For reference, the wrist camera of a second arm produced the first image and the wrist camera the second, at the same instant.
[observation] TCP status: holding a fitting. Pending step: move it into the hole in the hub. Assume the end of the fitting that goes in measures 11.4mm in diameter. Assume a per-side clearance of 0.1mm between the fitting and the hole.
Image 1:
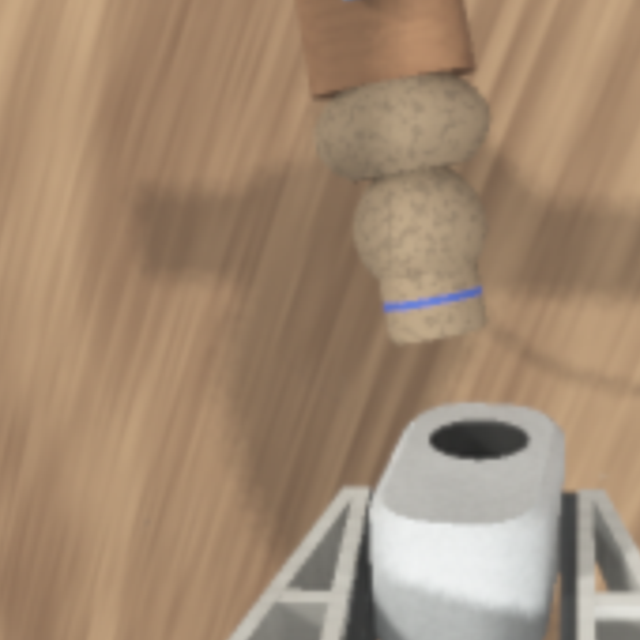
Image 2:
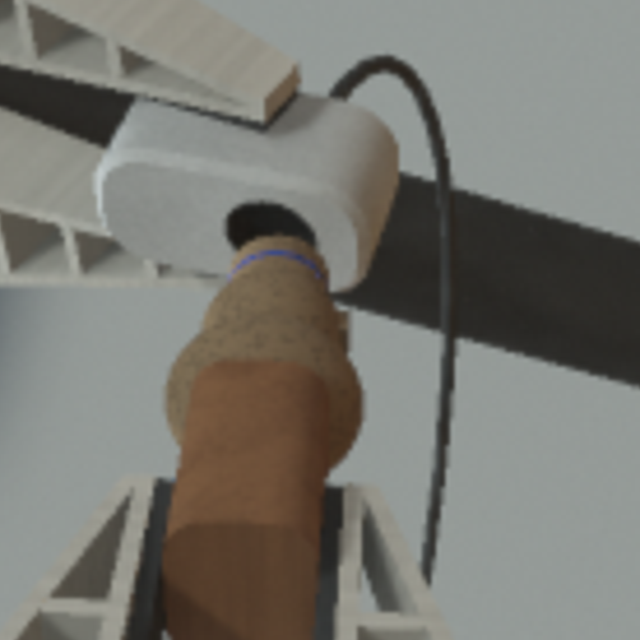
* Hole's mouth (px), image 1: (479, 439)
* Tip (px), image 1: (439, 334)
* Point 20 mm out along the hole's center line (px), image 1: (478, 271)
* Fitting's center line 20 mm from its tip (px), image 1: (408, 161)
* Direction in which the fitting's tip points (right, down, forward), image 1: [0.17, 0.98, 0.10]
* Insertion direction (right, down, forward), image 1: [-0.02, 0.94, 0.33]
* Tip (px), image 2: (279, 276)
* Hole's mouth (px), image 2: (270, 237)
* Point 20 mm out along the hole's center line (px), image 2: (220, 357)
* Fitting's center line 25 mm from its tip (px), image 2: (263, 411)
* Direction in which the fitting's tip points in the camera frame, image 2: [0.03, -0.54, 0.84]
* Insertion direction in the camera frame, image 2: [0.25, -0.68, 0.69]
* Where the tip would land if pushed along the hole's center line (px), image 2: (306, 212)
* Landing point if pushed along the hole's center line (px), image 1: (440, 421)
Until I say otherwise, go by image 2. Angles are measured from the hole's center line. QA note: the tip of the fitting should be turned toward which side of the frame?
Right
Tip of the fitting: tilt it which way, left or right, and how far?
8.1° to the right
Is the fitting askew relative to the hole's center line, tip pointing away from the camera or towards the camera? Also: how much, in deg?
15.3 deg away
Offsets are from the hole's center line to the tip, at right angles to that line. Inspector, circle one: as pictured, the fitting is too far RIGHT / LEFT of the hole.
Right
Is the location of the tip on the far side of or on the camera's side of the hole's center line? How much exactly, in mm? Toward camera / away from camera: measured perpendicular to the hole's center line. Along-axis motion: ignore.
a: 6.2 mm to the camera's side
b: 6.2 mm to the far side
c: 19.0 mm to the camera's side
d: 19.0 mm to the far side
a
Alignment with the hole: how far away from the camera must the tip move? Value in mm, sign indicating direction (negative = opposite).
+6.2
